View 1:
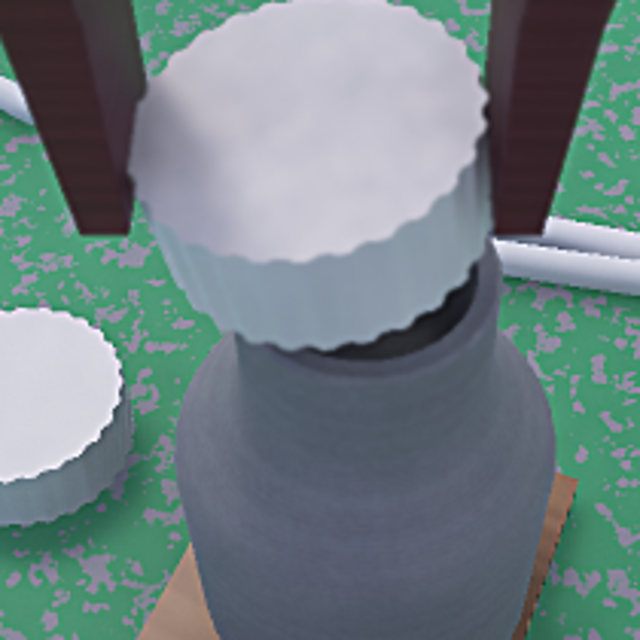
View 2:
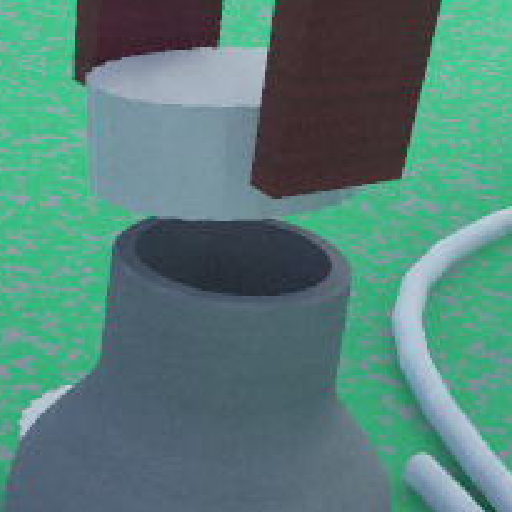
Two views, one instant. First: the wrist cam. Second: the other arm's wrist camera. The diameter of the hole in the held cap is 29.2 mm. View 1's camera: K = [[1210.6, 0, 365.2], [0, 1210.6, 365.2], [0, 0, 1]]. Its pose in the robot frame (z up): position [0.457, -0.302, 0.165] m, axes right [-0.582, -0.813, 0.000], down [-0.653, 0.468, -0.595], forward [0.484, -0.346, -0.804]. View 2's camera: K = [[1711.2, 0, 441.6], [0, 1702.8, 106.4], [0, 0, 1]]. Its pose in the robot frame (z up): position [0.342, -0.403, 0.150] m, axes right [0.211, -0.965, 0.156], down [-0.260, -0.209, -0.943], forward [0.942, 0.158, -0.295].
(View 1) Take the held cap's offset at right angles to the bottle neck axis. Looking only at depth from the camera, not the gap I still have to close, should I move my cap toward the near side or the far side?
Toward the near side.
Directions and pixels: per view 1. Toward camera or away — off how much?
0.8 mm away from the camera.
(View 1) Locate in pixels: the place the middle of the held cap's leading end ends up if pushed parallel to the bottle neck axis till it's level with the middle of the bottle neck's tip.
(329, 265)
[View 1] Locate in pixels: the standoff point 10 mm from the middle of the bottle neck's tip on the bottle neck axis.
(365, 203)
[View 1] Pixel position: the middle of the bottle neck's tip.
(365, 270)
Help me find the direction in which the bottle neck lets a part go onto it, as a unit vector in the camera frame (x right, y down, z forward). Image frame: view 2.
[-0.16, 0.94, 0.29]
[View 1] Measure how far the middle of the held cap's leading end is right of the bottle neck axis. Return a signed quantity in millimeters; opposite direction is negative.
-3.7
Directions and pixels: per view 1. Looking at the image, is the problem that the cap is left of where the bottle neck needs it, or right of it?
It's left of it.
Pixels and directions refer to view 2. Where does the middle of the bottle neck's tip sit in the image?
(234, 254)
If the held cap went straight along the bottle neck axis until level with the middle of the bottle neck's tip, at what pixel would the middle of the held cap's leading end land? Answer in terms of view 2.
(221, 241)
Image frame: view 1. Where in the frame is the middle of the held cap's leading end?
(327, 211)
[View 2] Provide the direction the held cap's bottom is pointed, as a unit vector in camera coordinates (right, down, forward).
[-0.02, 0.97, 0.23]
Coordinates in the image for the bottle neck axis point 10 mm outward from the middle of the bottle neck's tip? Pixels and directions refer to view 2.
(244, 176)
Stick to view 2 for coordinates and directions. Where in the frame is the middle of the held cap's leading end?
(229, 180)
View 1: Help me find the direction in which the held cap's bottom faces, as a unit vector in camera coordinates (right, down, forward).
[0.14, 0.54, 0.83]
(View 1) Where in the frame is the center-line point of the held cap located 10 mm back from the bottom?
(309, 141)
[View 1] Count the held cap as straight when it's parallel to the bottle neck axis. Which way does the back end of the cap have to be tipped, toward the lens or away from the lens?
Away from the lens
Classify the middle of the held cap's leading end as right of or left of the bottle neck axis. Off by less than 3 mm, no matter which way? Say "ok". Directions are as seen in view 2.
ok
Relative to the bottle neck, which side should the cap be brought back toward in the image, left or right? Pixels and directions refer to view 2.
Right
